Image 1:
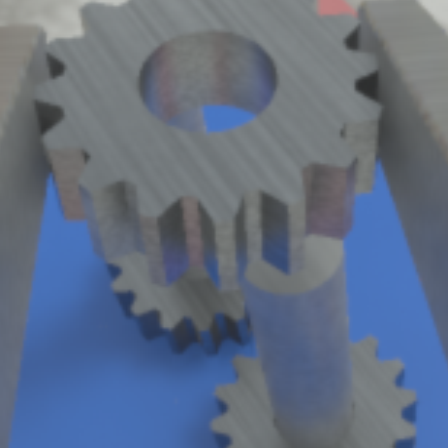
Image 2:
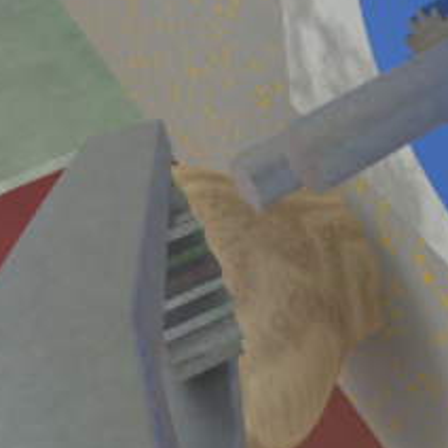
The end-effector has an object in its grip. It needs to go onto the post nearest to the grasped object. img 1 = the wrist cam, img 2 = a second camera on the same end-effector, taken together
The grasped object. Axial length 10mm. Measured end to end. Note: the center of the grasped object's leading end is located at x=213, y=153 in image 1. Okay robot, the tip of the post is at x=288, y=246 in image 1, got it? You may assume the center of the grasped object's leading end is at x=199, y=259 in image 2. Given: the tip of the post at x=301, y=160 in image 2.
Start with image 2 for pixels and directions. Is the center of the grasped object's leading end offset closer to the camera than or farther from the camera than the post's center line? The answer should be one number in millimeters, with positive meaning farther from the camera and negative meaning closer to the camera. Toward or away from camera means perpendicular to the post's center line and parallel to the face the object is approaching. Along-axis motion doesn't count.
2

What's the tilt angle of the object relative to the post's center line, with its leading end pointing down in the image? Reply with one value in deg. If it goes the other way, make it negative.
6

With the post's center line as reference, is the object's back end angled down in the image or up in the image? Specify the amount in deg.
Up, 6 degrees

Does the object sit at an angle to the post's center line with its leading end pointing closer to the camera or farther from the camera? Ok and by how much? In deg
Closer, 2 degrees
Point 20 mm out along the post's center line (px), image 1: x=272, y=138
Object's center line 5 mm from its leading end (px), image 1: x=210, y=116
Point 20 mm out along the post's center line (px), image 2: x=181, y=228
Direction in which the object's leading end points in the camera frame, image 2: [0.89, -0.40, 0.20]
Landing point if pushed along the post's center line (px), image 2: x=314, y=192
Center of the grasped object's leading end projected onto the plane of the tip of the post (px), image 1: x=237, y=257
